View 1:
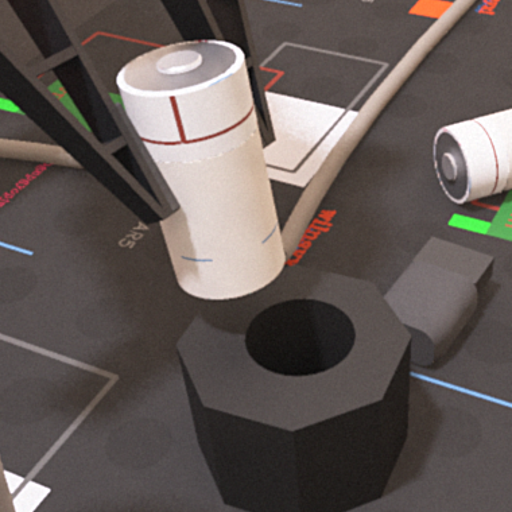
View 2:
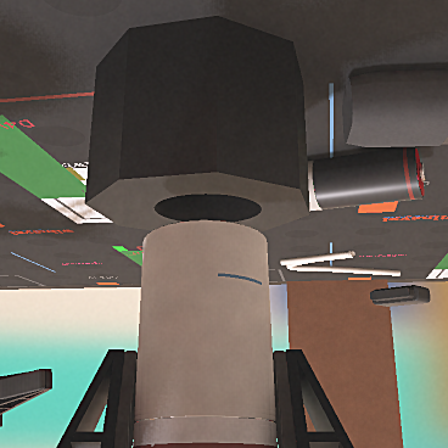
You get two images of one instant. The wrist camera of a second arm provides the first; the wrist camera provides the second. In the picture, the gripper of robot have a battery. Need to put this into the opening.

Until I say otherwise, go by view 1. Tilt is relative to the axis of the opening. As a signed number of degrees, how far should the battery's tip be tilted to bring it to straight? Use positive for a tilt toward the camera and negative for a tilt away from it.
-5.8°

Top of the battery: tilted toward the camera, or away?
Away

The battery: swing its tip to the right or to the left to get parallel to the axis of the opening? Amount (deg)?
5.1° left

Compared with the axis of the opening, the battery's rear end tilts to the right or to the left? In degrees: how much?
5.1° left

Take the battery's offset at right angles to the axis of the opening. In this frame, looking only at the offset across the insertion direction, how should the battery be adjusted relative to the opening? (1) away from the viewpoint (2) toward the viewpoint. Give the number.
2

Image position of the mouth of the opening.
[300, 335]

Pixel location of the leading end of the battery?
[231, 267]

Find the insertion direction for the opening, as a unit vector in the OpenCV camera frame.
[0.02, 0.69, 0.72]

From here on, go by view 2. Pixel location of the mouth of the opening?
[207, 209]

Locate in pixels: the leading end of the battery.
[205, 242]

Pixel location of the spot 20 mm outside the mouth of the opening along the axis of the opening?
[207, 291]

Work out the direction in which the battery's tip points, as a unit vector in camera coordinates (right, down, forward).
[0.00, -0.88, 0.48]

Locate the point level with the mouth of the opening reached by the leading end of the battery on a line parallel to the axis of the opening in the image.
[205, 185]

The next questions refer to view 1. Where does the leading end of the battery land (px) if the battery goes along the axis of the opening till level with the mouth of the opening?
[237, 306]

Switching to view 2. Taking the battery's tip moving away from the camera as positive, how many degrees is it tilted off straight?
7.7°

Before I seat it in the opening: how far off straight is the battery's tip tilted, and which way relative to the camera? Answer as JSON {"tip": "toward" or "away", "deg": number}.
{"tip": "away", "deg": 7.7}
